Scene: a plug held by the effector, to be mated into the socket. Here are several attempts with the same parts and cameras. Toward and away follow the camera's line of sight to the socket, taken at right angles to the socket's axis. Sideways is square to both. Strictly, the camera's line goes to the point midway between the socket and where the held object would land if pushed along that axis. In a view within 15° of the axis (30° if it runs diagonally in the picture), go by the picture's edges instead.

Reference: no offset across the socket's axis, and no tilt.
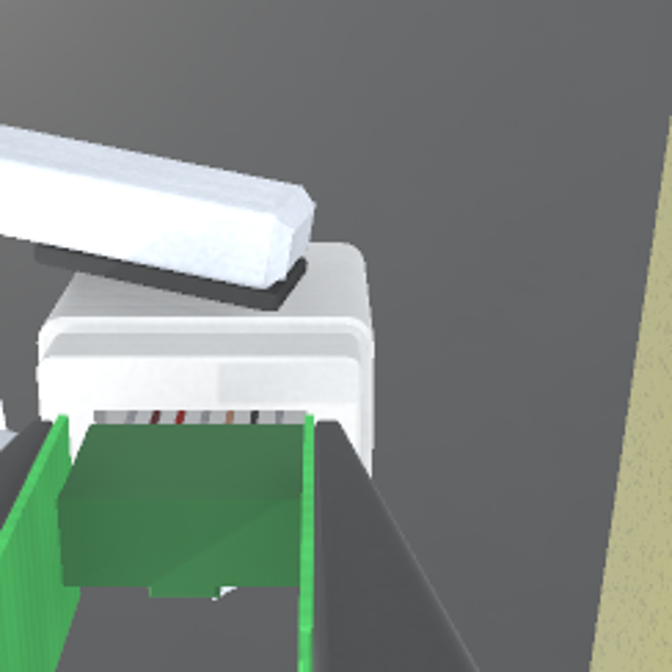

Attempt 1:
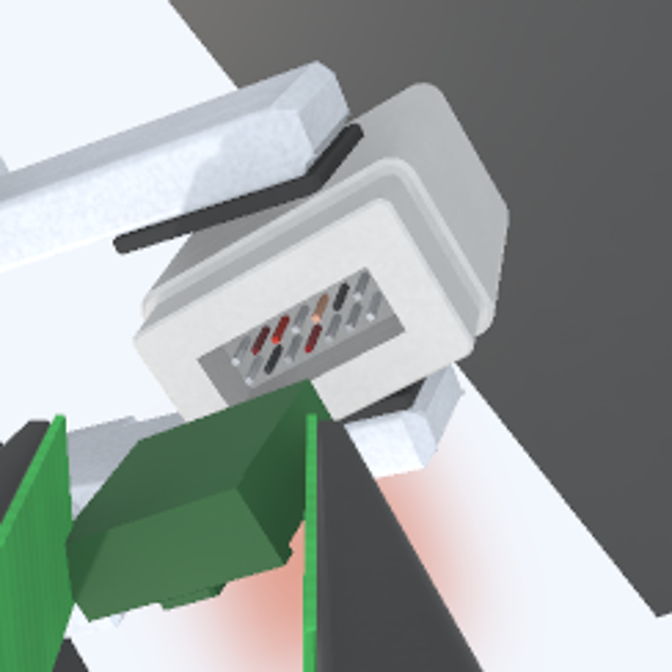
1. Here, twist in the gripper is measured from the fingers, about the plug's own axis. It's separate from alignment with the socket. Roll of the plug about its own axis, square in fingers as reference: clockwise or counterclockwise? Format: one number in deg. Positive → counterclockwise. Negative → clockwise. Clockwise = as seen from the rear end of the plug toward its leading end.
31
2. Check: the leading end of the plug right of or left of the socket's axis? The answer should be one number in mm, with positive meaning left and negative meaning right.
1.3
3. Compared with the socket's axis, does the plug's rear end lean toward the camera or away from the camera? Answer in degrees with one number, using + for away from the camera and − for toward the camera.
10
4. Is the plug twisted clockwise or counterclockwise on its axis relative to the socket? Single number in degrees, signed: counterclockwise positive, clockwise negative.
-3
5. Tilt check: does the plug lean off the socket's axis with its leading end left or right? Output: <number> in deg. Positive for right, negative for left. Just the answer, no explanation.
7

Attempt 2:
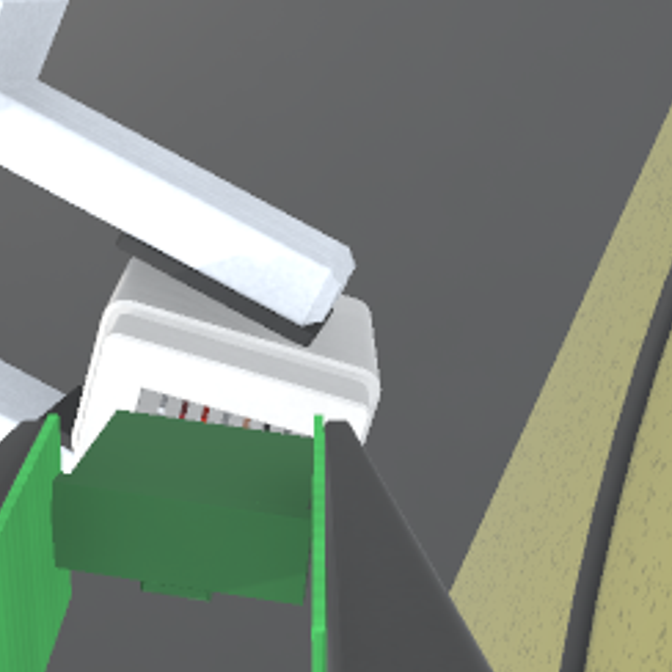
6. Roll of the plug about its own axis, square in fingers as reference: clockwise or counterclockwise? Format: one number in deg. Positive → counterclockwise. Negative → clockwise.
-6
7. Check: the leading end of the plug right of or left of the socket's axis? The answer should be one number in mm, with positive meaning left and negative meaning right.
-0.3
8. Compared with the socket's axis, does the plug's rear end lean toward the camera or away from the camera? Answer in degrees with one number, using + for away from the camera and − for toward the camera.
2
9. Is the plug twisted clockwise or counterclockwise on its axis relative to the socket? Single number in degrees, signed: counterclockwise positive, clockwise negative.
11
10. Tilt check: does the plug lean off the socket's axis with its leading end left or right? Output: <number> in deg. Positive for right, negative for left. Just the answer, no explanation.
7
